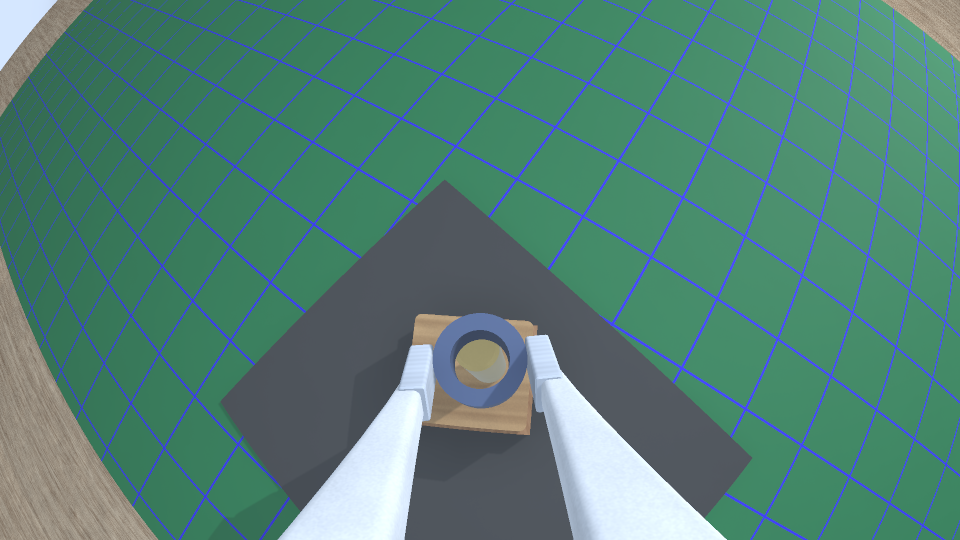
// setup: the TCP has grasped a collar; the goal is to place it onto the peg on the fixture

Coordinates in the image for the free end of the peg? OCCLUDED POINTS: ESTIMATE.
(476, 347)
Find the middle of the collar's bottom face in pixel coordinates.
(481, 365)
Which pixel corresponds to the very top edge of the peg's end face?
(476, 329)
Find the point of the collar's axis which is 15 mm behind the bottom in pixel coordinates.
(480, 360)
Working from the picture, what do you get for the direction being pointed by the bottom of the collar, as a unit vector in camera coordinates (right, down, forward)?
[0.04, 0.33, 0.94]
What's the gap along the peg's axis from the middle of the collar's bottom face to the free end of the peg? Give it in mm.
Hard to tell when looking along the axis: roughly 0 to 9 mm. A side view would settle it.
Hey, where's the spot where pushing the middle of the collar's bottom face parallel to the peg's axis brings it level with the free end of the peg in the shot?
(482, 366)
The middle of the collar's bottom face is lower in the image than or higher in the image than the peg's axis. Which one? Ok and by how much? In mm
Lower, 6.8 mm
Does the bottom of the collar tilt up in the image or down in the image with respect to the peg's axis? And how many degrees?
Down, 0.8°
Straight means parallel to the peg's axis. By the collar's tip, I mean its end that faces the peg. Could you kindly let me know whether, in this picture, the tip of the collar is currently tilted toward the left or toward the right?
The tip is tilted toward the left.
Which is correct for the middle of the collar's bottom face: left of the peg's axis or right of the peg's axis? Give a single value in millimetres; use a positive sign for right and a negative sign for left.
2.2
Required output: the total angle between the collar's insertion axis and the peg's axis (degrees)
3.5°
